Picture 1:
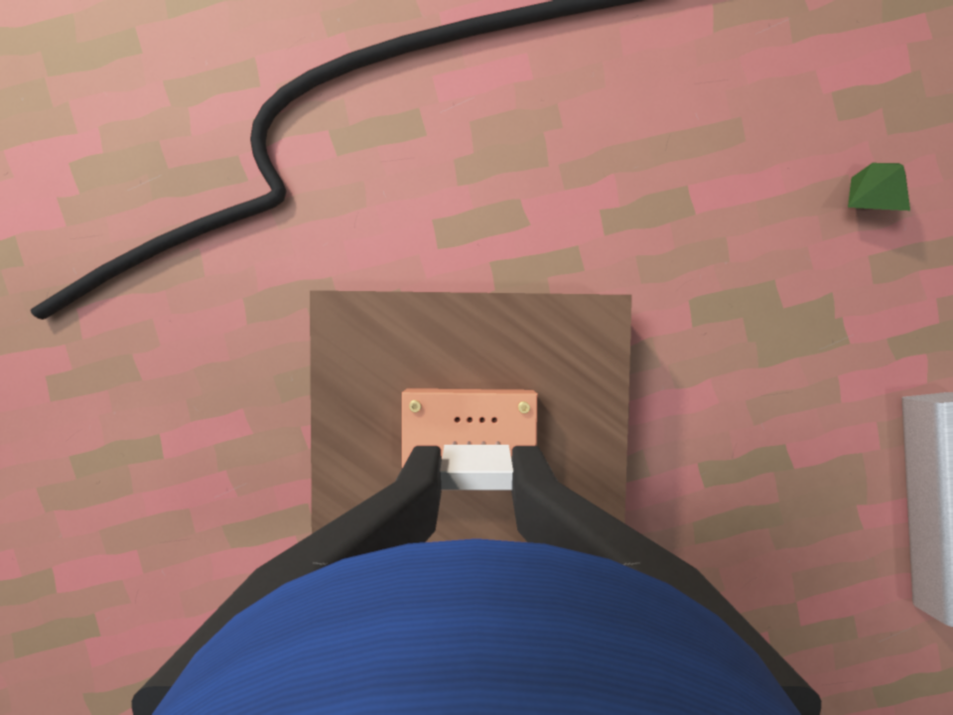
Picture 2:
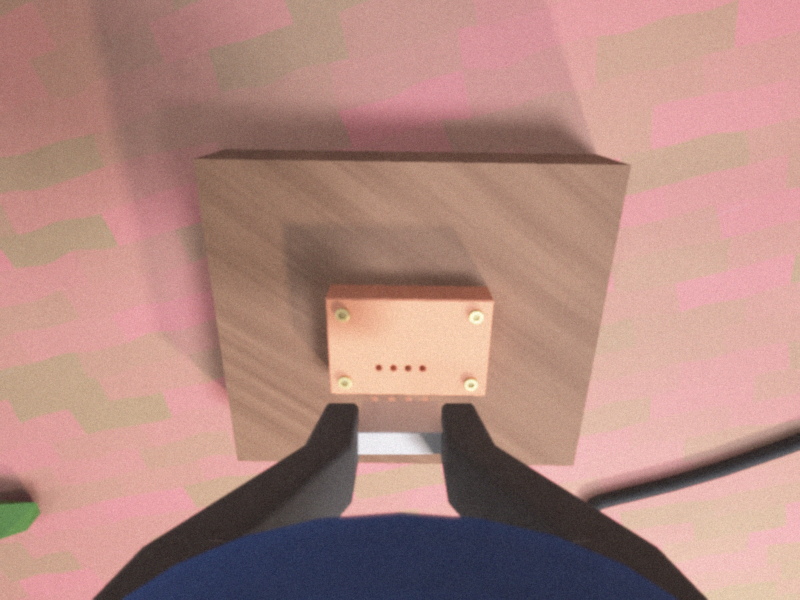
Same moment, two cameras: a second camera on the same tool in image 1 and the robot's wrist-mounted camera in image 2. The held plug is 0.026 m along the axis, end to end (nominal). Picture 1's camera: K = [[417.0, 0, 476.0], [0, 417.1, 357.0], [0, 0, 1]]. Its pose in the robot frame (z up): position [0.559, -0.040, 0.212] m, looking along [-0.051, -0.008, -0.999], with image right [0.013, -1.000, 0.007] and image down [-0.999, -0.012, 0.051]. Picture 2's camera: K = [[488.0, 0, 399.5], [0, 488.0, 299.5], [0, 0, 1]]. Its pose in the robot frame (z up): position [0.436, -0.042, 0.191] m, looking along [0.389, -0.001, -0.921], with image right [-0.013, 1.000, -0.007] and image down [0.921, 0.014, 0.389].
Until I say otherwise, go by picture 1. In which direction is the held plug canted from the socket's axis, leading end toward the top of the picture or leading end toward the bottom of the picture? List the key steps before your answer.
Leading end at (476, 443)
20 mm back along its center line: (476, 471)
If it were straight, that would be at (476, 460)
The difference has a component of 11.2 px toward the bottom of the picture
At about 3.23 px/mm, that's 11.2 / 3.23 = 3.5 mm
Its rear end leans asin(3.5 / 20) = 10° that way, so its leading end points toward the top of the picture
Final answer: up
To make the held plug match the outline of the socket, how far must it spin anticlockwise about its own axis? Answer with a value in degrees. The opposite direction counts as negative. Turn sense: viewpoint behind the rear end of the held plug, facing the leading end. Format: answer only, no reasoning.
-1
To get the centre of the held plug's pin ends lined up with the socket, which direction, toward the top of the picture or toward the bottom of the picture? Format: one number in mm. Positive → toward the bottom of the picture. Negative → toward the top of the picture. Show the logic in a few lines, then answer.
Leading end at (476, 443), socket at (476, 420)
Gap along the axis ≈ 24.0 mm
Pushed straight in, it lands at (476, 428)
Its miss has a component of 8.2 px toward the bottom of the picture
Scale that way ≈ 2.42 px/mm
Offset = 8.2 / 2.42 = 3.4 mm
Final answer: -3.4
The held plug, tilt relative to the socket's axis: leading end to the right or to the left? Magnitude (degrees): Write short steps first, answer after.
Leading end at (476, 443)
20 mm back along its center line: (476, 471)
If it were straight, that would be at (476, 460)
The difference has a component of 0.4 px to the left
At about 3.28 px/mm, that's 0.4 / 3.28 = 0.1 mm
Its rear end leans asin(0.1 / 20) = 0° that way
Final answer: 0°
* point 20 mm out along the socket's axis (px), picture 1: (476, 431)
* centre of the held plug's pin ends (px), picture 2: (399, 399)
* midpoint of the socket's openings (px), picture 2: (400, 368)
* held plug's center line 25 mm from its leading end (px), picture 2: (399, 441)
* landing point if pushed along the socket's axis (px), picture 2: (400, 359)
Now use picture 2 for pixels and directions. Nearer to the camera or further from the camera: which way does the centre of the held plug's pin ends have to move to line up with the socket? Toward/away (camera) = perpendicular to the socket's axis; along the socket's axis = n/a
further
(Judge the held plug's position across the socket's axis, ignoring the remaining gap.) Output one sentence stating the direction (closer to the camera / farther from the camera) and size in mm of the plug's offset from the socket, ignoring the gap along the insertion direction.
The plug is 3.4 mm closer to the camera.
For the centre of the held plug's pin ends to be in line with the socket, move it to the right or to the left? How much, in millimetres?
0.0 mm
